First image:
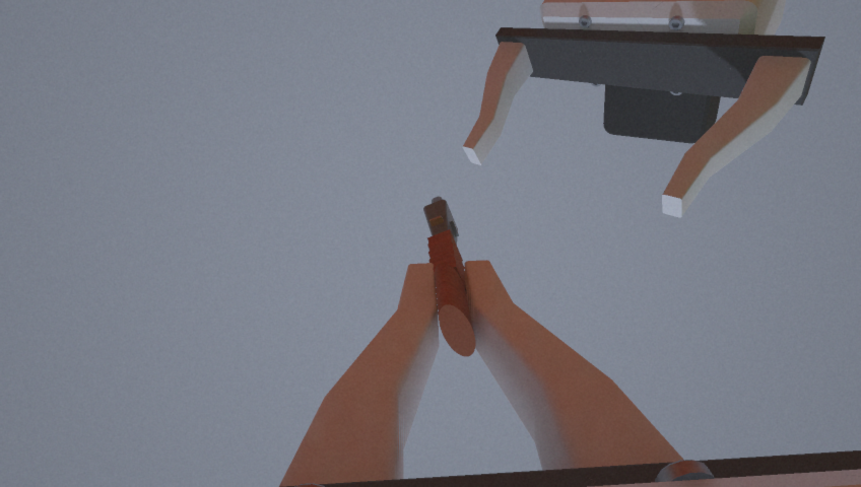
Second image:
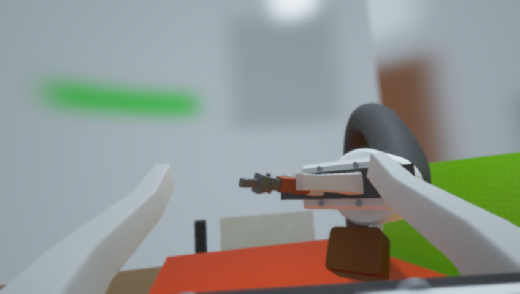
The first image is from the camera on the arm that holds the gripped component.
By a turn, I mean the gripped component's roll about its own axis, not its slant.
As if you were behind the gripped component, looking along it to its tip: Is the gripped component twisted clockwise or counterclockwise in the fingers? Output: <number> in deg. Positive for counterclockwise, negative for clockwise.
19.8
